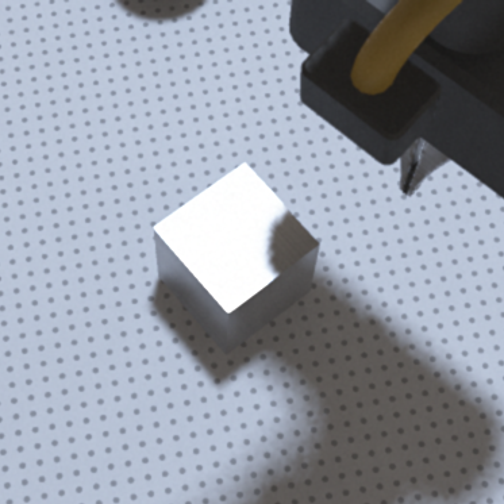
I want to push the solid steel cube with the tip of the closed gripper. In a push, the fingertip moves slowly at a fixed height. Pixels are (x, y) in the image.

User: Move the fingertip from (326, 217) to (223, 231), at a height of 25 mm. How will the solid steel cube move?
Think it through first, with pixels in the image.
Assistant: In the image, it goes mostly left.
The center of mass is at (235, 260).
The push's line passes above the center of mass.
Pushing left, above the center of mass, turns it counterclockwise.
Answer: It slides, and turns counterclockwise by about 30° (seen from above).
